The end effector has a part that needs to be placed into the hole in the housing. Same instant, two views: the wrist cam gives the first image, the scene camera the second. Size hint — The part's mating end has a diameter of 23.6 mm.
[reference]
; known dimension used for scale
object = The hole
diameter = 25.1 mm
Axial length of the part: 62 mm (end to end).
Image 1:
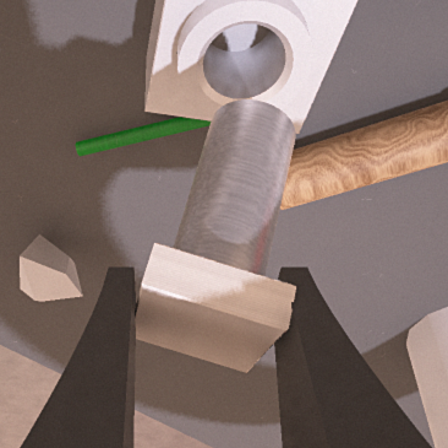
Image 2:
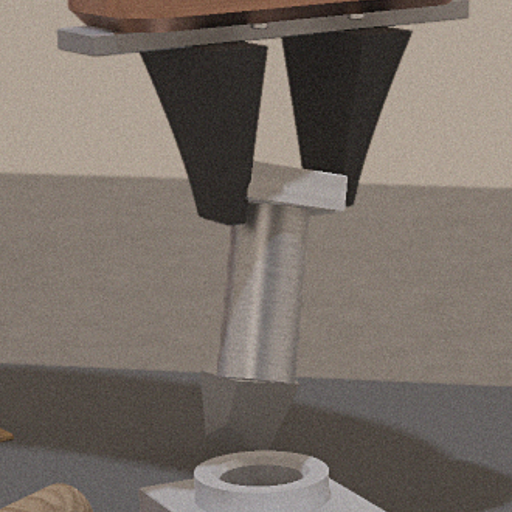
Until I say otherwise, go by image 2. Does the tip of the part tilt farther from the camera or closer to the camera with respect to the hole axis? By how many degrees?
17° closer
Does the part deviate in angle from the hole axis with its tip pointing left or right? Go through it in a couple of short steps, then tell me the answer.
Tip at [255, 380]
50 mm back along its center line: [271, 212]
If it were straight, that would be at [251, 214]
The difference has a component of 19.6 px right
At about 3.41 px/mm, that's 19.6 / 3.41 = 5.7 mm
Its back end leans asin(5.7 / 50) = 7° that way, so its tip points left
Answer: left
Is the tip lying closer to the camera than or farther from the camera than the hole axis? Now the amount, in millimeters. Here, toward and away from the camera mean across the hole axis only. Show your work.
Image 2: tip at [255, 380], hole at [261, 471]
Image 1: tip at [252, 131], hole at [244, 67]
Let g be the gap along the axis, d the offset away from image 2's camera, and s the offset to the right in image 2
s ≈ -1.1 mm
In image 2 it looks 27.0 mm out along the axis: 0.95 g + 0.31 d = 27.0
In image 1 it looks -0.4 mm across the axis (right is positive): -0.75 d - 0.66 s = -0.4
Solving: g = 27.9 mm, d = 1.5 mm
Answer: 1.5 mm farther
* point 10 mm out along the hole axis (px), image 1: [247, 87]
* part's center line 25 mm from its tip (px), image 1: [233, 204]
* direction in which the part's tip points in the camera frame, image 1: [0.26, -0.87, 0.42]
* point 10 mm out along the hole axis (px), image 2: [260, 439]
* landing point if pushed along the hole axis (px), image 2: [257, 469]
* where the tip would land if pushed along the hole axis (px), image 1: [244, 72]
